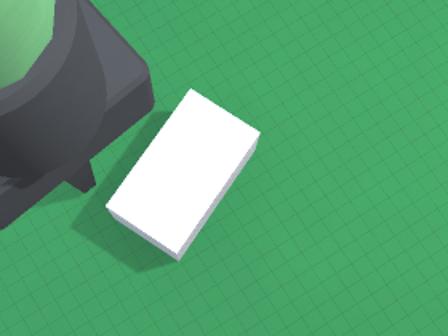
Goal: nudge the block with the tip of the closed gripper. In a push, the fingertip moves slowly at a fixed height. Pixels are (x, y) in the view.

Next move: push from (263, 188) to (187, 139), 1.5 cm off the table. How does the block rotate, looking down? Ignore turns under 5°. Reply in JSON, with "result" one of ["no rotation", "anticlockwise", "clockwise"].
{"result": "anticlockwise"}

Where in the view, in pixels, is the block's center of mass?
(184, 176)
